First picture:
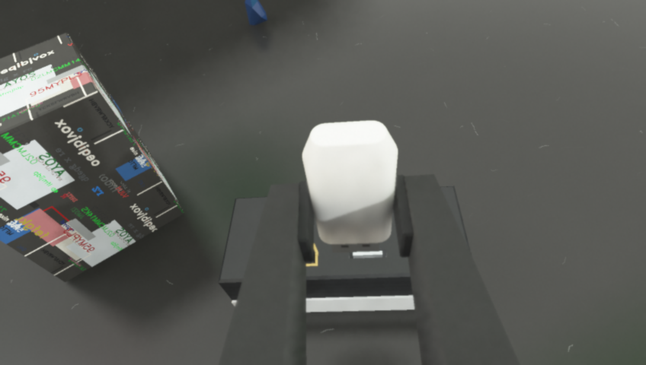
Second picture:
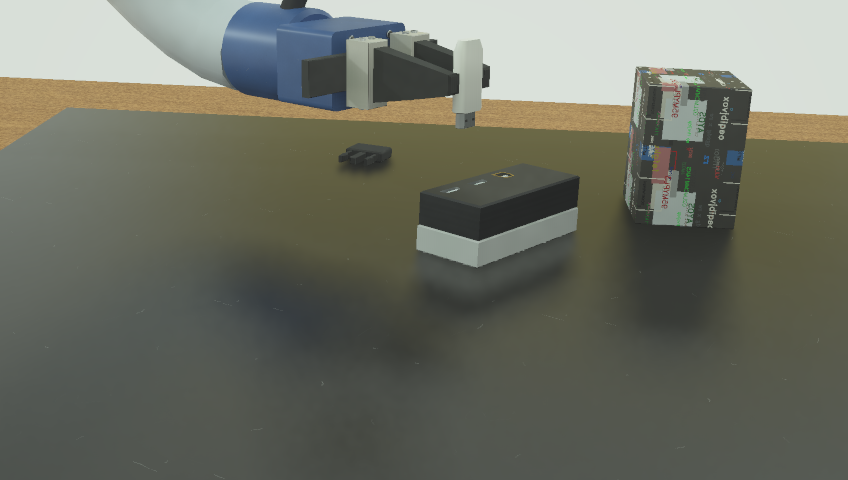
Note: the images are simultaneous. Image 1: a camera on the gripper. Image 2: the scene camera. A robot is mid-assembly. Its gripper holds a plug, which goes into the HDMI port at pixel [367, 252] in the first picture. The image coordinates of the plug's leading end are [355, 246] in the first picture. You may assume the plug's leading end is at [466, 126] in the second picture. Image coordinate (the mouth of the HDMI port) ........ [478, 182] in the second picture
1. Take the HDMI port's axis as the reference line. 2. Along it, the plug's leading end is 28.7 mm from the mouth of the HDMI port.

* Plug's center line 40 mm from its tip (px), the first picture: [350, 161]
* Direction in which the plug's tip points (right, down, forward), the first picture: [0.10, 0.61, 0.79]
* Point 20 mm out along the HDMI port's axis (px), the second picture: [480, 147]
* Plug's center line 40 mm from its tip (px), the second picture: [468, 55]
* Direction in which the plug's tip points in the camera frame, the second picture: [-0.02, 0.95, 0.31]
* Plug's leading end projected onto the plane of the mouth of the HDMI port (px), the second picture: [463, 176]
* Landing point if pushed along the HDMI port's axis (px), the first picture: [359, 284]
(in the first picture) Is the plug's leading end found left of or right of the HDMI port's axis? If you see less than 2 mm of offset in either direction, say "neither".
Left
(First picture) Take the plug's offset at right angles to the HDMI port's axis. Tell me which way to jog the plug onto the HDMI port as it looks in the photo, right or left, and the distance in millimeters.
Right, 3.9 millimeters
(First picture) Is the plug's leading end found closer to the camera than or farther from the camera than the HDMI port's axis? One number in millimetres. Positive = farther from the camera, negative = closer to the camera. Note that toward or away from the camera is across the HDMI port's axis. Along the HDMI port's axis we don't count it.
-13.0
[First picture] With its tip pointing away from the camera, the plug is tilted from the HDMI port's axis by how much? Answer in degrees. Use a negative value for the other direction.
1.2
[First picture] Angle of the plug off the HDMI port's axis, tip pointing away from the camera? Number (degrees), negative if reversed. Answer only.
1.2
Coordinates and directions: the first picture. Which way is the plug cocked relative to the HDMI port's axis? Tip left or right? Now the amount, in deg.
Left, 1.1°
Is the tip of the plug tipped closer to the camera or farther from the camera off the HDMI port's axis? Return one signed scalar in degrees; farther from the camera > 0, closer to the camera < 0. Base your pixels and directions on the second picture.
0.2
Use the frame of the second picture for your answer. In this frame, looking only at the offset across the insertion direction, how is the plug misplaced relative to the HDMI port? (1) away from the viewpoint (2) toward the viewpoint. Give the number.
1
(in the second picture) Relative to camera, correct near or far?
Near
